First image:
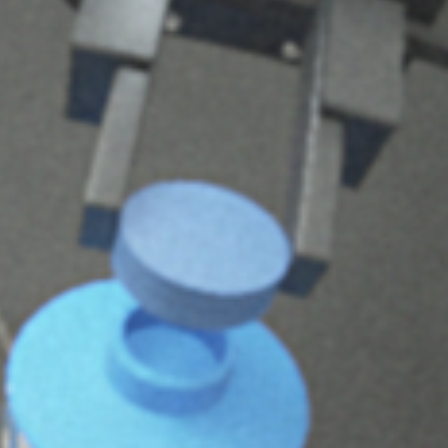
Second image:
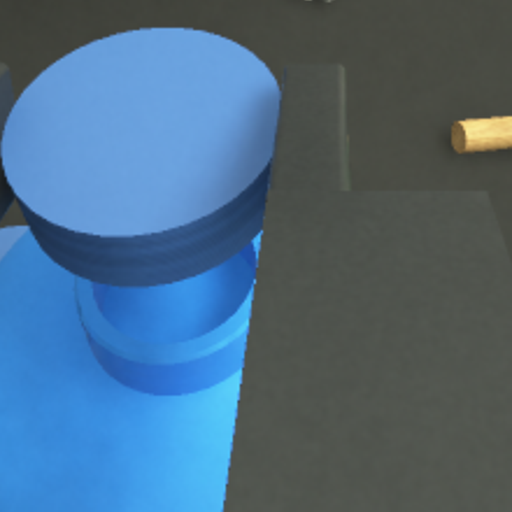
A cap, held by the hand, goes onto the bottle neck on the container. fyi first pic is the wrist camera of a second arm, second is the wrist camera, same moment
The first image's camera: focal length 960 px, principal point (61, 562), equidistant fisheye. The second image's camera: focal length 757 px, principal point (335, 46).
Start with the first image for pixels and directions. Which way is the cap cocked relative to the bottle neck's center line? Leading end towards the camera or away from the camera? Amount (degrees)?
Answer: towards, 1°

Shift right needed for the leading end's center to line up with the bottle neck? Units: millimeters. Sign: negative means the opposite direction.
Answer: -0.3

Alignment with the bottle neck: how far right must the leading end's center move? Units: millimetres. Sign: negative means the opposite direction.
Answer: -0.3

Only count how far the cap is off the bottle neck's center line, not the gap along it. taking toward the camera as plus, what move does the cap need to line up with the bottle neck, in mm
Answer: -1.0 mm

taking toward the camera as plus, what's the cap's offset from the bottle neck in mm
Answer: +1.0 mm
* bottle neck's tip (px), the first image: (174, 337)
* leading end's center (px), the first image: (193, 273)
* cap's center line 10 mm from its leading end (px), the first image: (204, 239)
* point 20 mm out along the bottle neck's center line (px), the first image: (191, 278)
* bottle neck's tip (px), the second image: (175, 266)
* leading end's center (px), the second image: (159, 172)
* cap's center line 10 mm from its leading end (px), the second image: (148, 126)
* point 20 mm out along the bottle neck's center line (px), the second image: (161, 189)
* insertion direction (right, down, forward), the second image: [-0.04, 0.75, 0.66]
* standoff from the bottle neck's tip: 22.6 mm
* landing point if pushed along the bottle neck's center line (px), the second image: (175, 261)
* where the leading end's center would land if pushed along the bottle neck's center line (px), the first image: (175, 340)

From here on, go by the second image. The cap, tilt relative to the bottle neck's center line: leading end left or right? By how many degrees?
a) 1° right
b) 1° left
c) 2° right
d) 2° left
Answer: c

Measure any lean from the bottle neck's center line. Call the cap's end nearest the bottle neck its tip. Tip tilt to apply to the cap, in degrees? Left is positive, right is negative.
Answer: +2°
